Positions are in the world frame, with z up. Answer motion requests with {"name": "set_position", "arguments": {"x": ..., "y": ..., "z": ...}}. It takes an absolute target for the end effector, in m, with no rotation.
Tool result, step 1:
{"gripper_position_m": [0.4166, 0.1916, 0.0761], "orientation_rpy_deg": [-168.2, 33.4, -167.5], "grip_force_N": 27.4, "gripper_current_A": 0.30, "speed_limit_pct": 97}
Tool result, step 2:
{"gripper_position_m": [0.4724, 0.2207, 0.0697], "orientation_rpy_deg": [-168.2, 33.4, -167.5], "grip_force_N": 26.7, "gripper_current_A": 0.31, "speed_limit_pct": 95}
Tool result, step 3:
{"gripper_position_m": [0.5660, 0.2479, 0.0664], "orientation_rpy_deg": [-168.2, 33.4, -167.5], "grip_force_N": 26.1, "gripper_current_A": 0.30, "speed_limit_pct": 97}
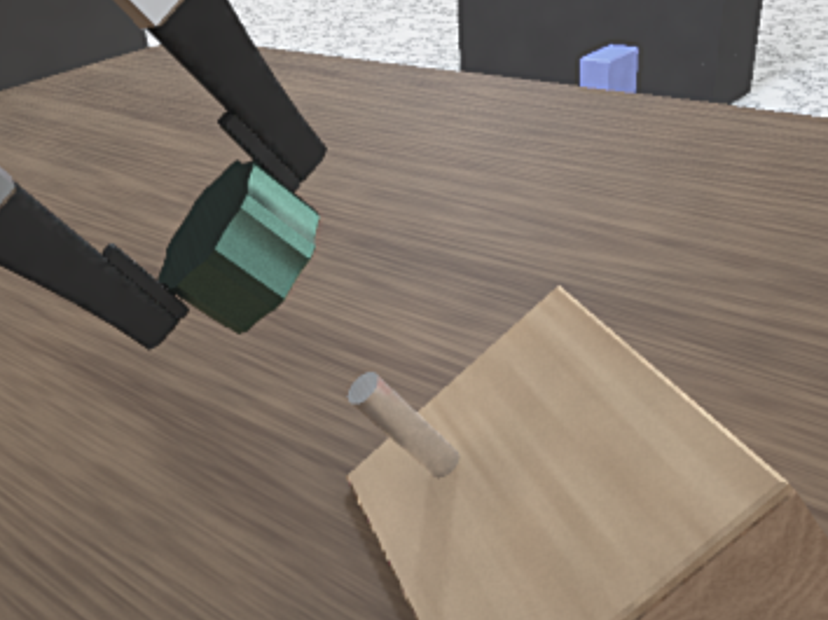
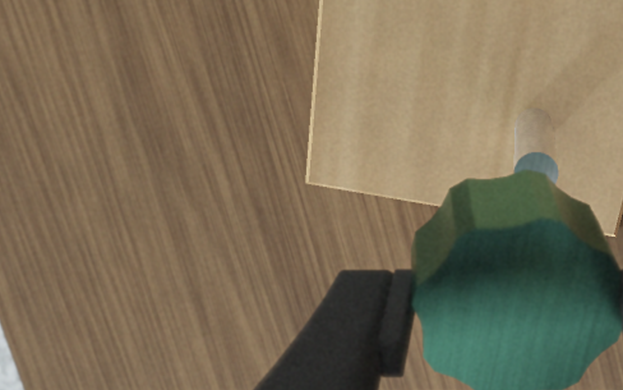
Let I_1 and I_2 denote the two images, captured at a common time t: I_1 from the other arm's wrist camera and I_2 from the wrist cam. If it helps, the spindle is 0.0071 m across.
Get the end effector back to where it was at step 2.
{"name": "set_position", "arguments": {"x": 0.4724, "y": 0.2207, "z": 0.0697}}
